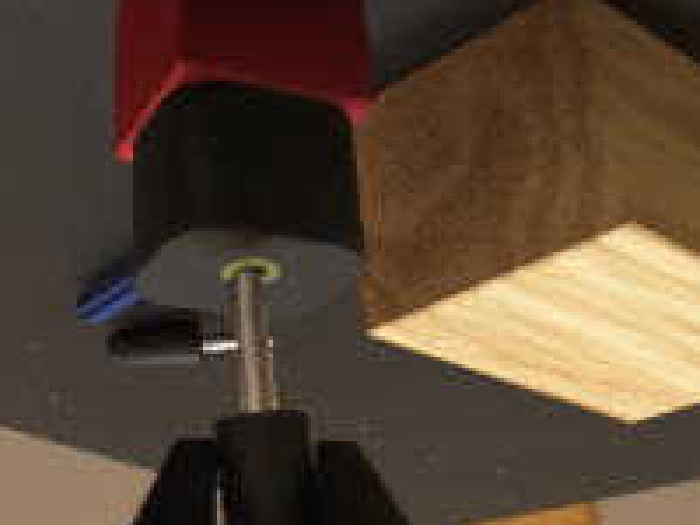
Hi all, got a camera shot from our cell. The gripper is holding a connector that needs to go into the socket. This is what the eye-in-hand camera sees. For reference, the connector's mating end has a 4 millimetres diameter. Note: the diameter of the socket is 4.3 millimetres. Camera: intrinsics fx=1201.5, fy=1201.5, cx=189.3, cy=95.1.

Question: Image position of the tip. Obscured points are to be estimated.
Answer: x=244, y=272
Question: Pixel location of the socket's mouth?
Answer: x=251, y=271
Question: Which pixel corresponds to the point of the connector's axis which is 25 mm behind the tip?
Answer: x=267, y=483
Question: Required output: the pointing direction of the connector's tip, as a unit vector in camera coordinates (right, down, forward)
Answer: [-0.08, -0.89, 0.45]
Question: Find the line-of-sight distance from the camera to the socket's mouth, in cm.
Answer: 15.7 cm
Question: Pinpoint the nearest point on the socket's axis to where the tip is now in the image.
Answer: x=252, y=295
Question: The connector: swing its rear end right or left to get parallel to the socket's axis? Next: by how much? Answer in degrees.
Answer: left, 3°
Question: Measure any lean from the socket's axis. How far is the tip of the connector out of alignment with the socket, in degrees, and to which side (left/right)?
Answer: 3 degrees, left
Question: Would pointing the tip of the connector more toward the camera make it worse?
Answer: Yes
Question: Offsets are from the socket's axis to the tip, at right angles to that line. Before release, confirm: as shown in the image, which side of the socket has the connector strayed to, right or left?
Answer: Left
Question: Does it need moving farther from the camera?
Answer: Yes.
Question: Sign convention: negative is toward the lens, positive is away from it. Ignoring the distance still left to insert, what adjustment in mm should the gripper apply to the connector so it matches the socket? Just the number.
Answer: 7.3
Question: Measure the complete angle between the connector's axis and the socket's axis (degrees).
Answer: 7°
